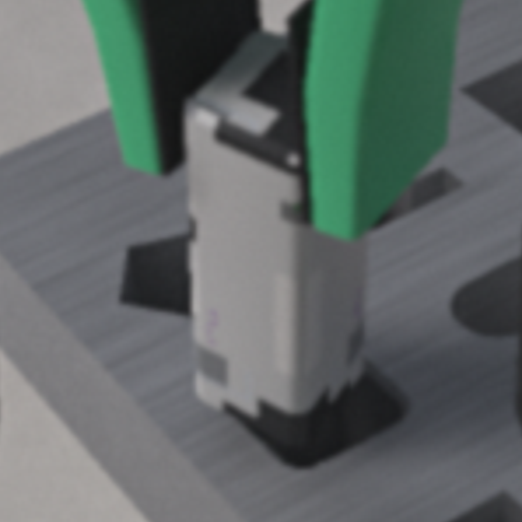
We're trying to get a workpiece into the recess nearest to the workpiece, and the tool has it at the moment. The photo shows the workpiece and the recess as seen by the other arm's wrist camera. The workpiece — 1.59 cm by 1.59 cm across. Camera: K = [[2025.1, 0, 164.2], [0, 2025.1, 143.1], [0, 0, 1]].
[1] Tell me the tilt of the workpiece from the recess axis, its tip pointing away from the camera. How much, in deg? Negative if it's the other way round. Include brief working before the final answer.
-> Tip at x=280, y=383
30 mm back along its center line: x=281, y=217
If it were straight, that would be at x=260, y=189
The difference has a component of 26.1 px closer to the camera
At about 5.46 px/mm, that's 26.1 / 5.46 = 4.8 mm
Its back end leans asin(4.8 / 30) = 9° that way, so its tip points farther from the camera
Answer: 9
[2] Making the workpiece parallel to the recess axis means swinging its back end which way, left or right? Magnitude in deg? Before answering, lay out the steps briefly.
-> Tip at x=280, y=383
30 mm back along its center line: x=281, y=217
If it were straight, that would be at x=260, y=189
The difference has a component of 17.9 px right
At about 8.87 px/mm, that's 17.9 / 8.87 = 2.0 mm
Its back end leans asin(2.0 / 30) = 4° that way, so its tip points left
Answer: left, 4°
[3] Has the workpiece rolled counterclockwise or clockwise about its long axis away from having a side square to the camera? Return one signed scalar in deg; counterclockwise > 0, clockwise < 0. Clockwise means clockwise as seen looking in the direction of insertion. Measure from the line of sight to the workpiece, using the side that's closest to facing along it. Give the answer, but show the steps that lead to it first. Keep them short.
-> Across its tip, its midline runs from x=232, y=358 to x=329, y=408
Square to the camera, that would run from x=222, y=382 to x=337, y=383
So it's rolled about 32° clockwise
Answer: -32
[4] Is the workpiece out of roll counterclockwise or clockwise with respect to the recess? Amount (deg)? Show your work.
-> Across its tip, its midline runs from x=232, y=358 to x=329, y=408
Matched to the recess, that would run from x=248, y=345 to x=312, y=421
So it's rolled about 24° counterclockwise
Answer: counterclockwise, 24°
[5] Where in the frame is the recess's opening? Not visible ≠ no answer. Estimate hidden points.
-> x=315, y=400
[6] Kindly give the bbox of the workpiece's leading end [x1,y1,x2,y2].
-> [200, 321, 358, 447]
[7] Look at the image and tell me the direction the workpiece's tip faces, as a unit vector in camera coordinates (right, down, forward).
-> [0.04, 0.70, 0.71]
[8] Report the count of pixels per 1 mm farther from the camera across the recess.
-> 5.6
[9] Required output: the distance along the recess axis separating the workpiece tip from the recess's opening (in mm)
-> 3.2 mm
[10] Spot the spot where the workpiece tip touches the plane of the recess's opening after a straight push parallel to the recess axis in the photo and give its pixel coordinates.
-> x=281, y=402
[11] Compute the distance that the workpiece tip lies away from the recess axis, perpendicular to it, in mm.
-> 4.1 mm
